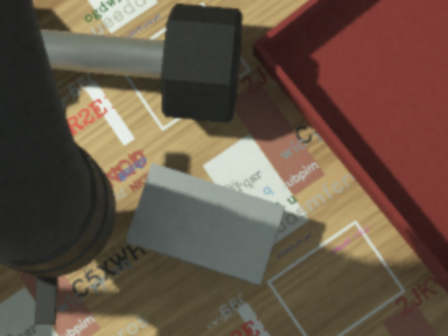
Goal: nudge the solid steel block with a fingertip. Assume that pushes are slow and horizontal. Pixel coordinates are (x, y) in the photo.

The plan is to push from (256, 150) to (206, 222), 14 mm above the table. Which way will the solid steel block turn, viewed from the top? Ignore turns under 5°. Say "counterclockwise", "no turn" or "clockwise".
no turn
